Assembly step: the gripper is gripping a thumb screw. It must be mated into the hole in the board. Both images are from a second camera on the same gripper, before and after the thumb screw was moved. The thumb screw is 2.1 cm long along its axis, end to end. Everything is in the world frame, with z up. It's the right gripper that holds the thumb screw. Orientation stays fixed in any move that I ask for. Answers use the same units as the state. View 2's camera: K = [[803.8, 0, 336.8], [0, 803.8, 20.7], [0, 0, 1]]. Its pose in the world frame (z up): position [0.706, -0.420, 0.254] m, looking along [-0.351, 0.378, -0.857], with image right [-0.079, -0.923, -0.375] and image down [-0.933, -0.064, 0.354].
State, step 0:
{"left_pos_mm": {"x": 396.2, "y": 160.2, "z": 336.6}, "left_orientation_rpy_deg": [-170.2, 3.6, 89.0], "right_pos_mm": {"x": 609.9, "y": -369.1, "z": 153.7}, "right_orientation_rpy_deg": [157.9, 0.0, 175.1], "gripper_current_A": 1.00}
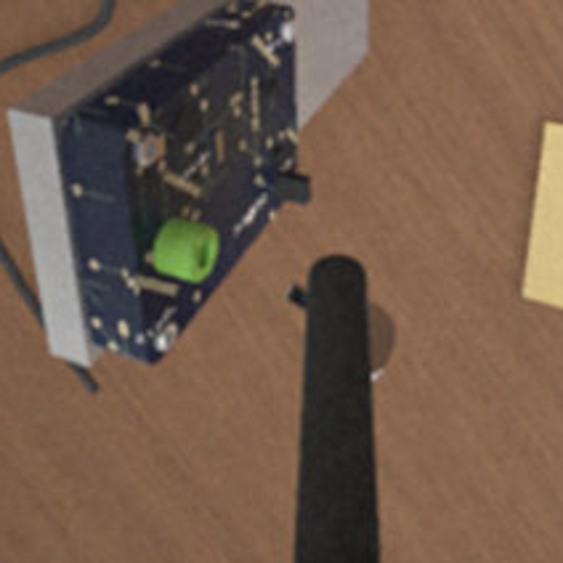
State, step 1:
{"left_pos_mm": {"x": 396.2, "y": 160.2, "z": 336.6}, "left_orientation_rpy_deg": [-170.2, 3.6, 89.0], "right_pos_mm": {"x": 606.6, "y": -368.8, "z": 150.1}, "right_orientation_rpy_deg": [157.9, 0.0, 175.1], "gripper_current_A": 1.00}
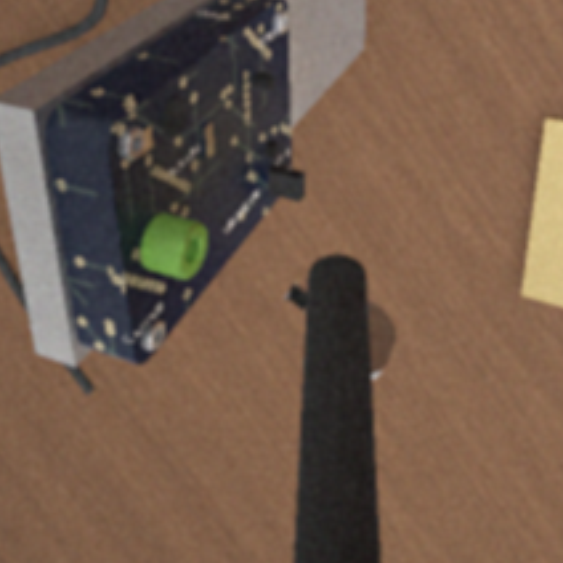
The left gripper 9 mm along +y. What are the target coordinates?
{"x": 396.2, "y": 169.2, "z": 336.6}
